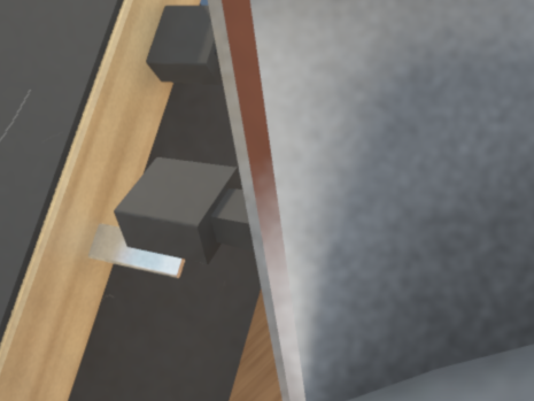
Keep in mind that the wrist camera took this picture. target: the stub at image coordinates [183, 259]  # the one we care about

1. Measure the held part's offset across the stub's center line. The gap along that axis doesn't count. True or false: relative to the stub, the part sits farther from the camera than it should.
False
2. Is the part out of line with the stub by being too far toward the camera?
Yes
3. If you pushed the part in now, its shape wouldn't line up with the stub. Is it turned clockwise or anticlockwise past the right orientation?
It's turned clockwise past it.
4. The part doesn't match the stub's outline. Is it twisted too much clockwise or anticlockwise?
clockwise
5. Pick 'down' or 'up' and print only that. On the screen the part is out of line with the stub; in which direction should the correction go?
down
